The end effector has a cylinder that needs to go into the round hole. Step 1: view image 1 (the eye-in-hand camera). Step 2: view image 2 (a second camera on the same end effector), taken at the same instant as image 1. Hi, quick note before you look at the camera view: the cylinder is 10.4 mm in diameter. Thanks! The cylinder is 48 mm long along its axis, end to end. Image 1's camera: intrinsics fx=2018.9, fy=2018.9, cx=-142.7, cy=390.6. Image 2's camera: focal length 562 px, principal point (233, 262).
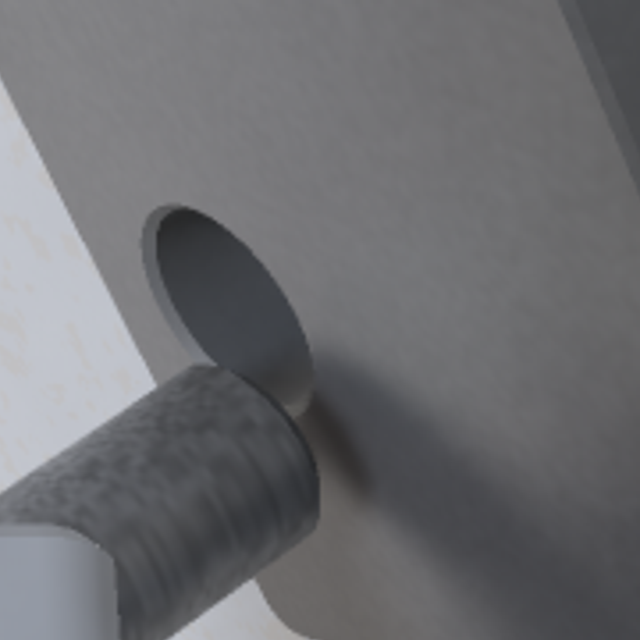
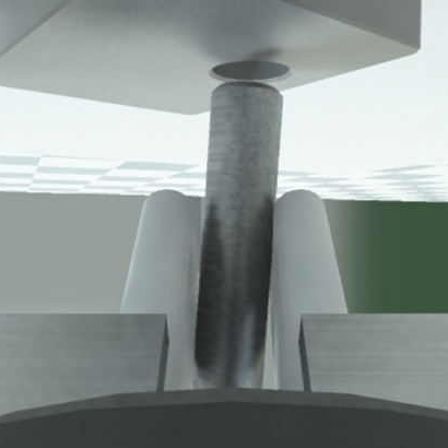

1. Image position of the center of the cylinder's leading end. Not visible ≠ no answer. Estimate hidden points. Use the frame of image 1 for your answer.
(258, 443)
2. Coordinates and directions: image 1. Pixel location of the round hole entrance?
(224, 313)
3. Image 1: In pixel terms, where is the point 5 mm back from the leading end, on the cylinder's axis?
(185, 495)
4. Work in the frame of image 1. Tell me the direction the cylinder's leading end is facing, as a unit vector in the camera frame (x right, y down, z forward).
[0.79, -0.50, 0.35]
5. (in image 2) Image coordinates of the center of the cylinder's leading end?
(247, 89)
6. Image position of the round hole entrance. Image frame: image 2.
(250, 73)
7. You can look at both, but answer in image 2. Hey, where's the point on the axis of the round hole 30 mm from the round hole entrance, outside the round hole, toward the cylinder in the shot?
(250, 266)
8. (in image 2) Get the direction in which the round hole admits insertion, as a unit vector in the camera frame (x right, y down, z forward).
[0.00, -1.00, -0.06]
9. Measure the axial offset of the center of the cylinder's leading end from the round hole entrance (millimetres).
4.1
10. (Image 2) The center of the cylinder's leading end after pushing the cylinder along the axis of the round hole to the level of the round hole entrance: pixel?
(247, 59)
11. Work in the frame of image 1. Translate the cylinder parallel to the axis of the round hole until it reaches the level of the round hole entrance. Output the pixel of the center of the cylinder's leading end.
(317, 400)
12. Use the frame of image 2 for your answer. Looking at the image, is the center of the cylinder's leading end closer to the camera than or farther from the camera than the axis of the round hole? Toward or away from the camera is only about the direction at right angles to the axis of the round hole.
closer
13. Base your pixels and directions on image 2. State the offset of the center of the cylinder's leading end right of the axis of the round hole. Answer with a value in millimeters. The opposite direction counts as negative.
-0.4
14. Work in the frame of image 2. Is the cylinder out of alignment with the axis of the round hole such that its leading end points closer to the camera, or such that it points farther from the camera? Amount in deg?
0°
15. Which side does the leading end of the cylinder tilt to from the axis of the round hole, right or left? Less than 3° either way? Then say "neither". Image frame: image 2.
right
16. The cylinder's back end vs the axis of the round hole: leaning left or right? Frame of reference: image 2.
left
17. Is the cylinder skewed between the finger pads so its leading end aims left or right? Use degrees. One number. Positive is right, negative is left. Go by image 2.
4
